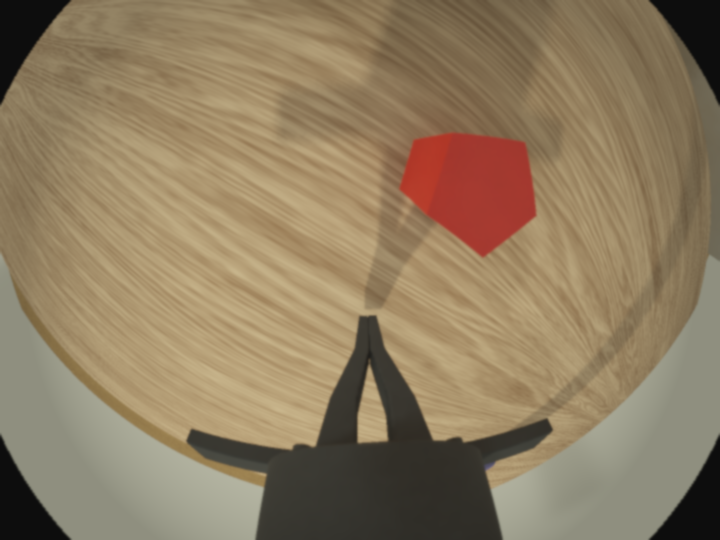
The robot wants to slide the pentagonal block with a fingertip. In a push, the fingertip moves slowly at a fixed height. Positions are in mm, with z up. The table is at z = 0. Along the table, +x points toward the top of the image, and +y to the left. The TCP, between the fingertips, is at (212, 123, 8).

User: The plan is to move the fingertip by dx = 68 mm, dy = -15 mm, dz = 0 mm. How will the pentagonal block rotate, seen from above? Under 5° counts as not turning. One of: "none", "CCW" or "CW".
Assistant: CW

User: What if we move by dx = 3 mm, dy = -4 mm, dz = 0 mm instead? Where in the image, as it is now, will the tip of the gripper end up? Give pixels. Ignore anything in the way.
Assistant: (375, 319)

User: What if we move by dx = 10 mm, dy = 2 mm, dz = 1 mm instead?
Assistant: (364, 310)
